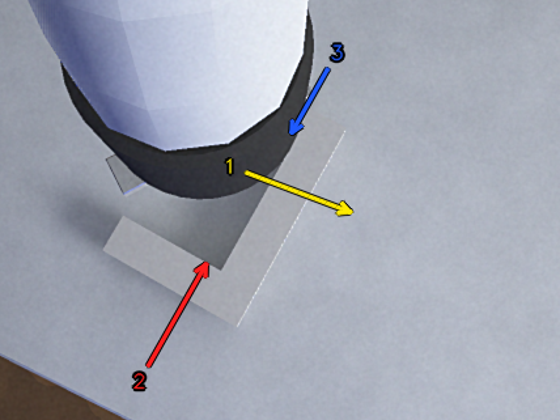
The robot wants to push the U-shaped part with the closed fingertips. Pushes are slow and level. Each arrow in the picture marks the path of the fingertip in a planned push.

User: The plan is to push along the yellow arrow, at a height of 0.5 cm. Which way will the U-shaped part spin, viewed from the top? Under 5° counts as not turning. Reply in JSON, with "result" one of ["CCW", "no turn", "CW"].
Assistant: {"result": "CW"}
